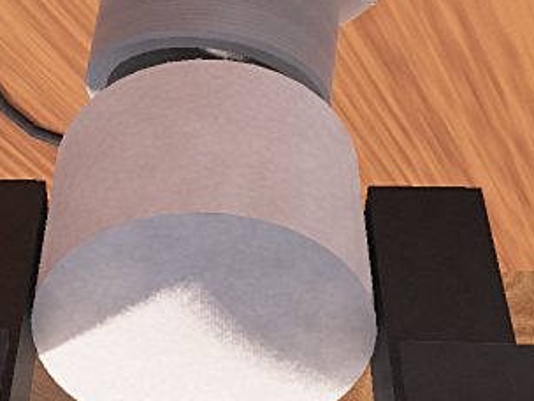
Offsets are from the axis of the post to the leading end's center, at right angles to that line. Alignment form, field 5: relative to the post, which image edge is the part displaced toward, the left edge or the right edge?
Right edge

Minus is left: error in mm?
1.3 mm

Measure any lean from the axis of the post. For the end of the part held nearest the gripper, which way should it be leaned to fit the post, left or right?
left

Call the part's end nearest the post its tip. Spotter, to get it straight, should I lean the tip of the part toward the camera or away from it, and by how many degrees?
Toward the camera, 23.4°

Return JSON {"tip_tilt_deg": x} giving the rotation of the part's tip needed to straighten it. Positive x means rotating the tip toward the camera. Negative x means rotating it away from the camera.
{"tip_tilt_deg": 23.4}

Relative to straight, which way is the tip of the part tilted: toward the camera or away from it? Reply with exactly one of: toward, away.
away
